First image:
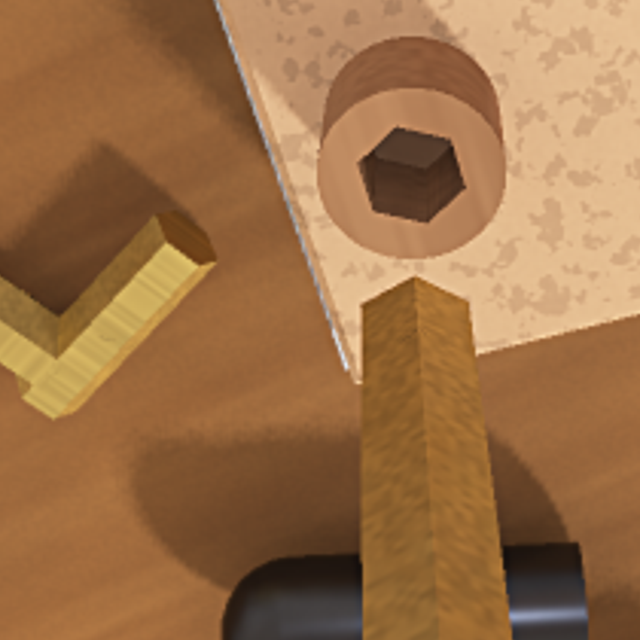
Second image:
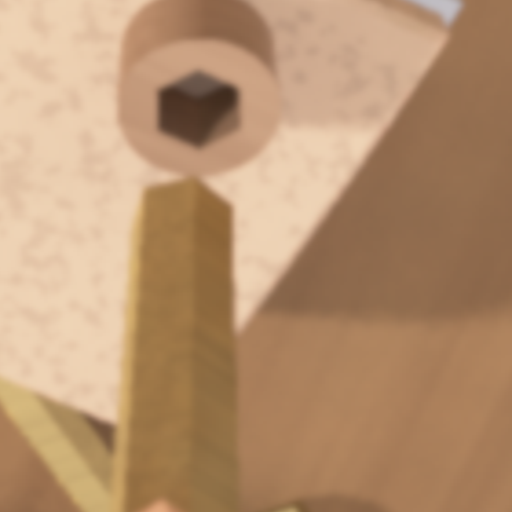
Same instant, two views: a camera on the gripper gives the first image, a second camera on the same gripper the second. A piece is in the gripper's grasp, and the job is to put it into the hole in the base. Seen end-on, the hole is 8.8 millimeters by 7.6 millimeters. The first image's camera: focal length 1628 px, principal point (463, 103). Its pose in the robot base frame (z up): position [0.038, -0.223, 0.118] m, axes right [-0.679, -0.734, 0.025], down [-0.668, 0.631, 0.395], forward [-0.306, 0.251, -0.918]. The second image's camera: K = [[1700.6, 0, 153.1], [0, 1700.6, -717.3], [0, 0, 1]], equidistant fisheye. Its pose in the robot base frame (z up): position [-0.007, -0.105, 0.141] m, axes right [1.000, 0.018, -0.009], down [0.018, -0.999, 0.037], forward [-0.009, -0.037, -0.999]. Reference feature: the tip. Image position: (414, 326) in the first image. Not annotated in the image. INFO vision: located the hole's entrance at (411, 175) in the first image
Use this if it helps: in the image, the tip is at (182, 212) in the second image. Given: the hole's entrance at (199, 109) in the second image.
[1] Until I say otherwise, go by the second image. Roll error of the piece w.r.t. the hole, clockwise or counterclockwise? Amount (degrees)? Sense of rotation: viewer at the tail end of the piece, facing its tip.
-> clockwise, 15°
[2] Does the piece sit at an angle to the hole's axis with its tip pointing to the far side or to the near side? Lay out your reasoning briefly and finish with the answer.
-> If it were straight, the piece would be seen about 33° from end-on
It's seen about 35° from end-on
Its tail end leans 35 - 33 = 2° to the far side, so its tip points to the near side
Answer: near side
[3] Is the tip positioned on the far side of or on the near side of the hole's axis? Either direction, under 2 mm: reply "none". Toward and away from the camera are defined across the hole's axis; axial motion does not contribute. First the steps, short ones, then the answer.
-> The second image: tip at (182, 212), hole at (199, 109)
The first image: tip at (414, 326), hole at (411, 175)
Let g be the gap along the axis, d the offset away from the second image's camera, and s the offset to the right in the second image
s ≈ -1.6 mm
In the second image it looks 8.6 mm out along the axis: 0.5 g + 0.87 d + 0.01 s = 8.6
In the first image it looks 10.2 mm out along the axis: 0.44 g - 0.65 d - 0.62 s = 10.2
Solving: g = 19.2 mm, d = -1.1 mm
Answer: none
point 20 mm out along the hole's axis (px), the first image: (410, 305)
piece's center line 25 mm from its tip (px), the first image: (430, 564)
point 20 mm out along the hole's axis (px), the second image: (202, 229)
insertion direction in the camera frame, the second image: [0.01, -0.04, 1.00]
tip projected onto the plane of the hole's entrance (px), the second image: (180, 98)
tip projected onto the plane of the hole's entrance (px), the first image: (415, 199)
